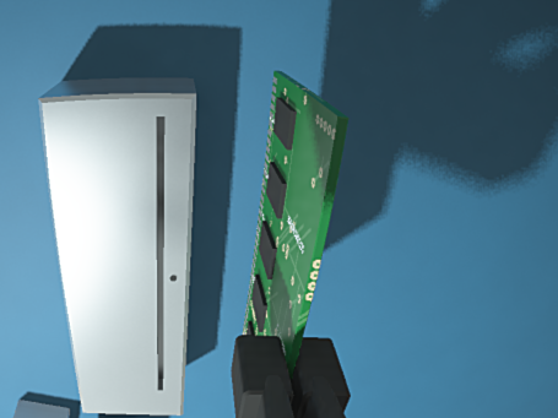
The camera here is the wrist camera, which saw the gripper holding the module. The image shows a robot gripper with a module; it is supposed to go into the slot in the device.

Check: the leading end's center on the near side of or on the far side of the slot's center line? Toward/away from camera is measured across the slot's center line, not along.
near side
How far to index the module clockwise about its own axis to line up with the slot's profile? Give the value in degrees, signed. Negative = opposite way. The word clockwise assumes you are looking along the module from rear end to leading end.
0
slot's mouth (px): (160, 277)
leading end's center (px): (255, 259)
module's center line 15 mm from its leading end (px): (264, 292)
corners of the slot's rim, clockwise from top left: (156, 124), (164, 124), (163, 386), (157, 386)
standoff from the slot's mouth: 13.5 mm
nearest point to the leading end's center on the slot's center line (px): (158, 304)
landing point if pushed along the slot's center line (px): (249, 234)
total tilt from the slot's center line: 1 degree
